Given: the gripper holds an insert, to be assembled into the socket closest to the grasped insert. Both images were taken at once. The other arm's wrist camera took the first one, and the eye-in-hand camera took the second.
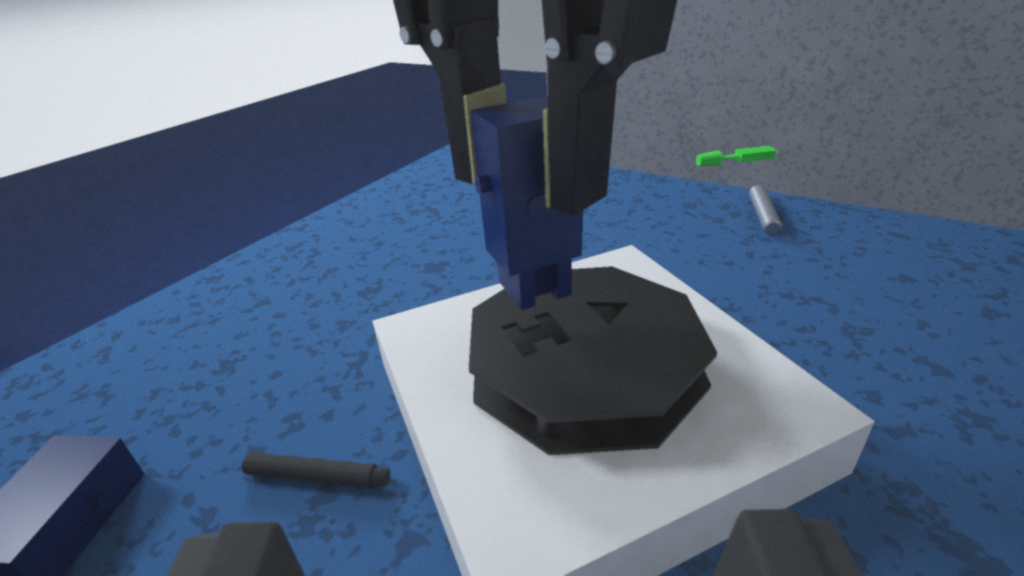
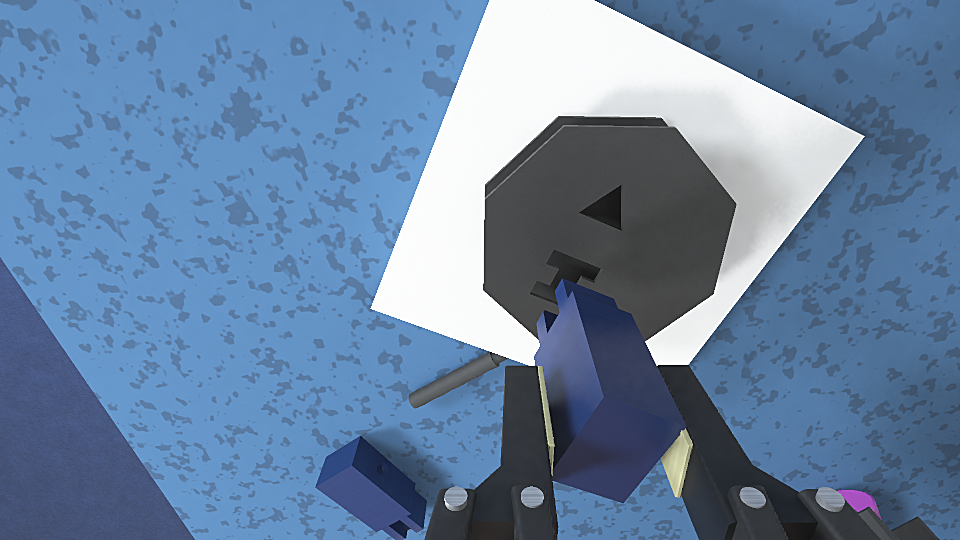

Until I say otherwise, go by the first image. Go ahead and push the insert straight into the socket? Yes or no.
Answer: Yes. It's lined up and straight, so guide it straight in.
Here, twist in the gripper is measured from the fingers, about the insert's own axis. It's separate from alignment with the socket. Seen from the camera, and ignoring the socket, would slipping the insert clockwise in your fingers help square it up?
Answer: No
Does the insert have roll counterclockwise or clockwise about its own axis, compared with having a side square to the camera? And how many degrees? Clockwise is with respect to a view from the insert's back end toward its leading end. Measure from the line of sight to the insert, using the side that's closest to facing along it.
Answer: 25° counterclockwise
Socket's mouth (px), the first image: [536, 333]
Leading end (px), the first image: [534, 290]
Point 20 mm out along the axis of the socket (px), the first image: [534, 290]
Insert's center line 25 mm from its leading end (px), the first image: [531, 229]
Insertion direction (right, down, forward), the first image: [0.06, 0.83, 0.55]
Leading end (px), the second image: [574, 309]
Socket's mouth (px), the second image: [565, 281]
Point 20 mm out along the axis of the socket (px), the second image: [573, 309]
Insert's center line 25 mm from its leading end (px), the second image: [586, 352]
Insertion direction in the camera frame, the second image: [0.02, -0.46, 0.89]
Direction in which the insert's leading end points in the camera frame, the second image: [0.02, -0.46, 0.89]
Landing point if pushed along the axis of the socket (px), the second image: [566, 282]
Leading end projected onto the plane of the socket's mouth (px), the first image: [536, 333]
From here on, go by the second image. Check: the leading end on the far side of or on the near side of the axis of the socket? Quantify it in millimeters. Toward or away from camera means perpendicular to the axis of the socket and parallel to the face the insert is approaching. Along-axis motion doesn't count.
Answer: 0.1 mm to the far side
